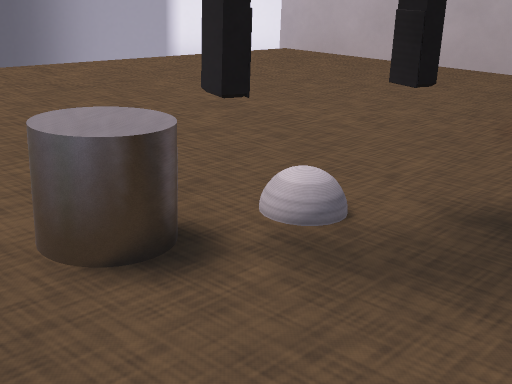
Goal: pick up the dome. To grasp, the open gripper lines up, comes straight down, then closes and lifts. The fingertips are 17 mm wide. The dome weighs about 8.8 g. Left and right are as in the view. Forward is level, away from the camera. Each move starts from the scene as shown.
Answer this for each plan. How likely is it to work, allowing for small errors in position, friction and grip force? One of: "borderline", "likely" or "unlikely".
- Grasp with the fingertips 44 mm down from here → unlikely
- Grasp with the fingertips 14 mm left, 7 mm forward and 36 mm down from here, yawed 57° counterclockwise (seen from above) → unlikely
